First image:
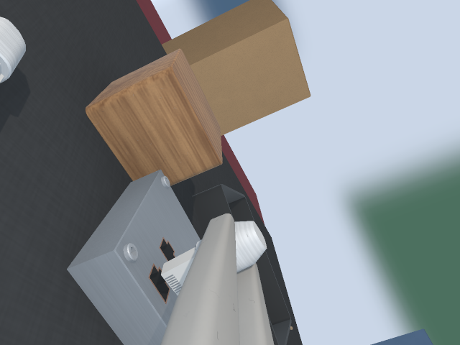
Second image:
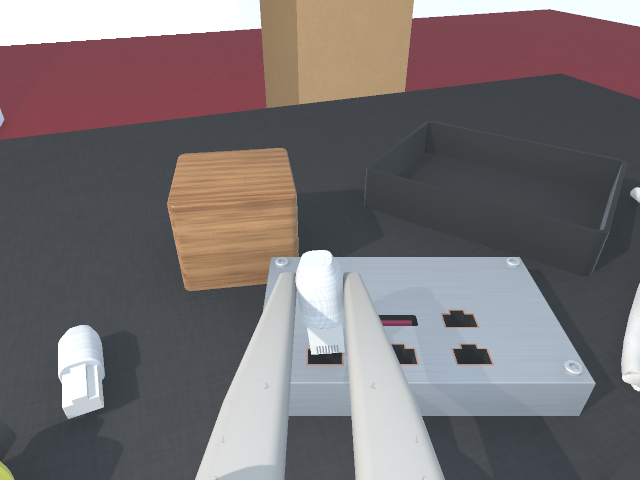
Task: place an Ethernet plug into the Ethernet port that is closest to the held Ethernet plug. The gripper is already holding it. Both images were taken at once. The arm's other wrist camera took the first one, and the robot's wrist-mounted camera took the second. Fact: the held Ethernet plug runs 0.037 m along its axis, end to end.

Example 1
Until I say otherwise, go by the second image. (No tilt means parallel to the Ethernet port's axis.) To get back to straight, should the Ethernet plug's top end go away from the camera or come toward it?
Toward

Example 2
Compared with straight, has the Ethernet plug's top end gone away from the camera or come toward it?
Away

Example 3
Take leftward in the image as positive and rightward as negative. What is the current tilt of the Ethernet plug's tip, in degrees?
-6°

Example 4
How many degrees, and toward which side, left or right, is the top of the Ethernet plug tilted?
6 degrees, left

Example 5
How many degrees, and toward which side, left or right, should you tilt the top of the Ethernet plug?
6 degrees, right

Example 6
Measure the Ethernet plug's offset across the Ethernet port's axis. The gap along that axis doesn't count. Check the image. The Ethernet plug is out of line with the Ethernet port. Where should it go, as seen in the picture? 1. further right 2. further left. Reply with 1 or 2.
2

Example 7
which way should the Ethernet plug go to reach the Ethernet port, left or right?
left

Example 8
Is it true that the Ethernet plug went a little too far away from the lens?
Yes

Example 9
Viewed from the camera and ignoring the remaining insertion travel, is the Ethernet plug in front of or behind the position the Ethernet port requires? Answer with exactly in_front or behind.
behind
